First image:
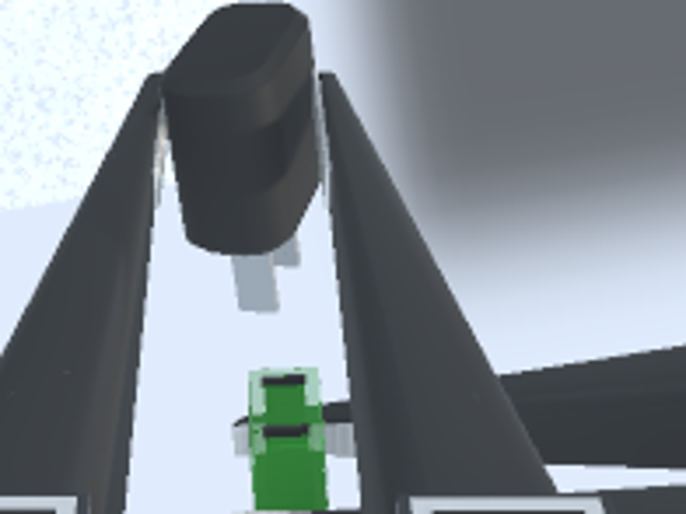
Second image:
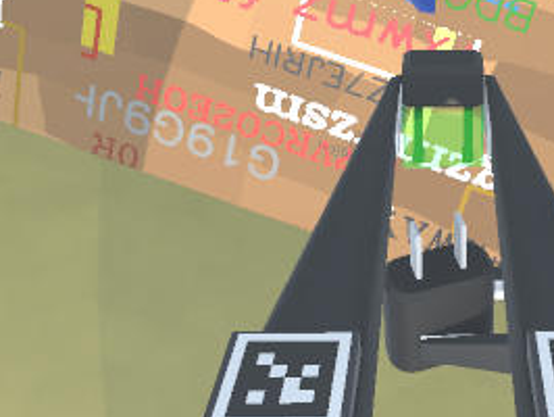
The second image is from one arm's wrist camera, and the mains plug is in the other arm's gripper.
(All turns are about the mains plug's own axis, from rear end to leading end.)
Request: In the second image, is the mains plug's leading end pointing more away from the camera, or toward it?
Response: toward
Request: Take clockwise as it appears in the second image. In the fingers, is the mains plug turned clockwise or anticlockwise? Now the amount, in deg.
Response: anticlockwise, 18°
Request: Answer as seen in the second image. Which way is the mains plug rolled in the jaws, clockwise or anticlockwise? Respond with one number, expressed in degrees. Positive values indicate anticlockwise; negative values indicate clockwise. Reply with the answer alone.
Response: 18
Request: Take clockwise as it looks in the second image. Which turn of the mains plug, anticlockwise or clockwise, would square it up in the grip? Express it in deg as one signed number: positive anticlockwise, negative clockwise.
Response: -18
